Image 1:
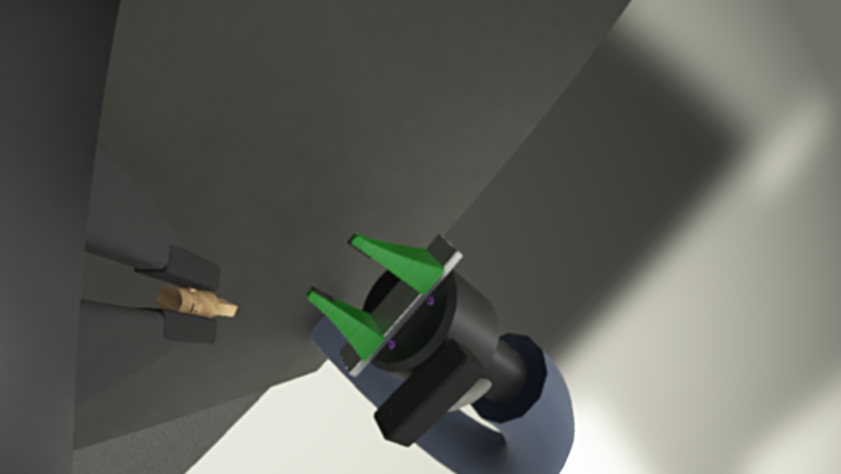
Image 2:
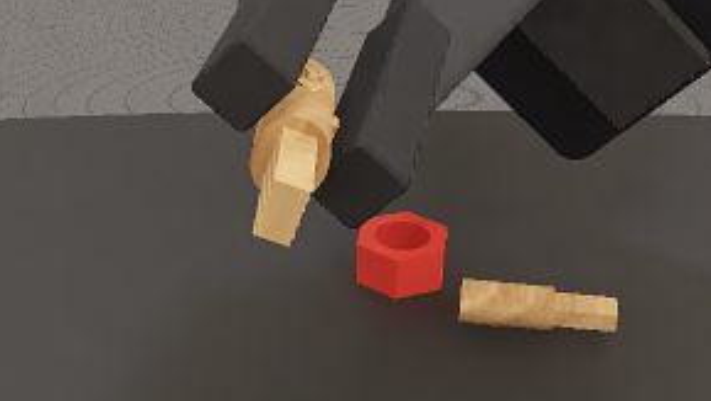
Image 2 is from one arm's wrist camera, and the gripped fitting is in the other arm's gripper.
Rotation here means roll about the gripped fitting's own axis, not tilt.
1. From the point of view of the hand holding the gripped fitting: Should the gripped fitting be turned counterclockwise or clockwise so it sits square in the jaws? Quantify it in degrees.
23 degrees counterclockwise
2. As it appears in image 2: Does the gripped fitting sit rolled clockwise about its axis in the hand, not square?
no
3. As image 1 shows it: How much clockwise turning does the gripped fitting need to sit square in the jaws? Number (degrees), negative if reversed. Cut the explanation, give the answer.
-23
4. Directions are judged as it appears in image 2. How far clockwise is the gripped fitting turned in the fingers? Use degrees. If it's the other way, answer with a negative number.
-23
